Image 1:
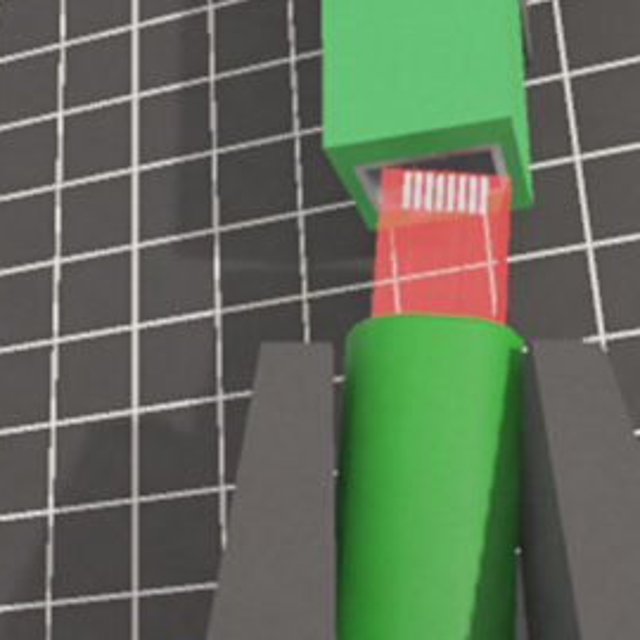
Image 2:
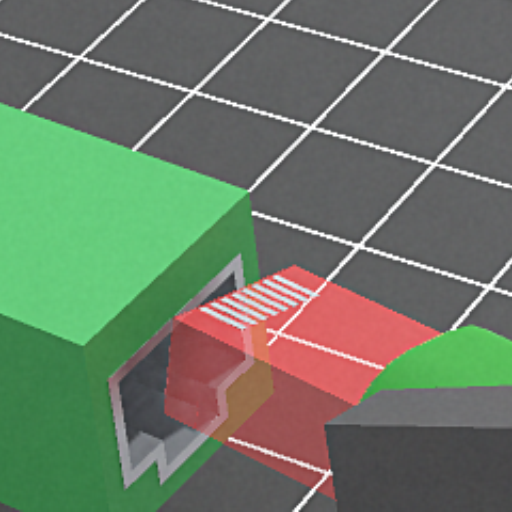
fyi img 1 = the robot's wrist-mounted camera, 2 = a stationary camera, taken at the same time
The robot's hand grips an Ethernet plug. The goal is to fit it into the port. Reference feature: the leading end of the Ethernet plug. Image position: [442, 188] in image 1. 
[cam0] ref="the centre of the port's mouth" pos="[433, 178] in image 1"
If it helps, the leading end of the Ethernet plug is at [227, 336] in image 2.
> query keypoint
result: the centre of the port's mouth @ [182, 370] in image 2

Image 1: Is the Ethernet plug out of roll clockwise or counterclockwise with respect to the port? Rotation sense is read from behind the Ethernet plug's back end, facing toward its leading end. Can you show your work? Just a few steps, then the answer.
Across its leading end, its midline runs from [381, 184] to [504, 192]
Matched to the port, that would run from [383, 192] to [504, 183]
So it's rolled about 17° clockwise
Final answer: clockwise
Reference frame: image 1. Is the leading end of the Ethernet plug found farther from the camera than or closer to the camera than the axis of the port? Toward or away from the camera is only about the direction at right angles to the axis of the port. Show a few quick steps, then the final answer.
Image 1: leading end at [442, 188], port at [433, 178]
Image 2: leading end at [227, 336], port at [182, 370]
Let g be the gap along the axis, d the offset away from image 1's camera, and s the offset to the right in image 1
s ≈ 0.8 mm
In image 1 it looks 0.9 mm out along the axis: 0.86 g + 0.51 d = 0.9
In image 2 it looks -2.9 mm across the axis (down is positive): 0.79 d - 0.61 s = -2.9
Solving: g = 2.9 mm, d = -3.1 mm
Final answer: closer
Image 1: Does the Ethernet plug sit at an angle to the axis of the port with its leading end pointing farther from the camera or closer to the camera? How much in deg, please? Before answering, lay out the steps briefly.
Leading end at [442, 188]
30 mm back along its center line: [427, 499]
If it were straight, that would be at [456, 498]
The difference has a component of 2.0 px farther from the camera
At about 2.66 px/mm, that's 2.0 / 2.66 = 0.8 mm
Its back end leans asin(0.8 / 30) = 2° that way, so its leading end points closer to the camera
Final answer: closer, 2 deg
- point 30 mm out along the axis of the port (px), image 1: [445, 475]
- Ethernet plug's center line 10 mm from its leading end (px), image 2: [350, 396]
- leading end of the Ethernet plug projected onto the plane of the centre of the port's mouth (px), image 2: [190, 323]
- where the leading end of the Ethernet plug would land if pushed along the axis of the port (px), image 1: [441, 161]
